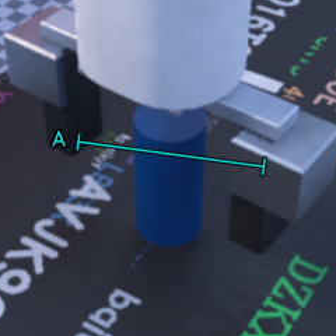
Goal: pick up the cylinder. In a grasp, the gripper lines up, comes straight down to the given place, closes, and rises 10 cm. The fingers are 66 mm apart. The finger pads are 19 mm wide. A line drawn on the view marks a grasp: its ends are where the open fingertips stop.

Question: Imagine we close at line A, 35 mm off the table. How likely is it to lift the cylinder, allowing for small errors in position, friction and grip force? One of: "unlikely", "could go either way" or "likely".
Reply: likely
